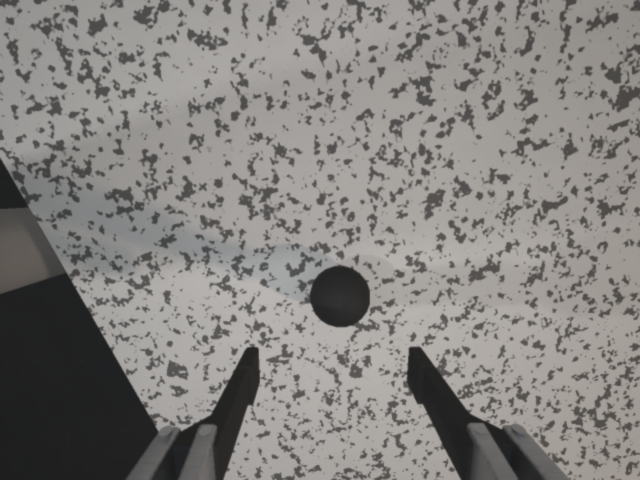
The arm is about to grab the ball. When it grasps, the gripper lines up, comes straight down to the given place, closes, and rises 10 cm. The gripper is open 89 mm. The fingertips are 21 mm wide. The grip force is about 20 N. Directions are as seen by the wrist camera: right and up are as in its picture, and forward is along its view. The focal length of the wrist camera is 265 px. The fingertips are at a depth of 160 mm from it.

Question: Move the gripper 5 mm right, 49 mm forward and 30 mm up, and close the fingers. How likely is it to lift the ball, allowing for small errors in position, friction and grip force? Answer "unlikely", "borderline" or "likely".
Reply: borderline

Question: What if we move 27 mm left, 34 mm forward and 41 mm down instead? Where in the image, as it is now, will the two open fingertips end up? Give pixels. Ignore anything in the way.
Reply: [233, 399] and [355, 398]

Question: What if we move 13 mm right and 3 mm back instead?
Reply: [280, 367] and [431, 366]
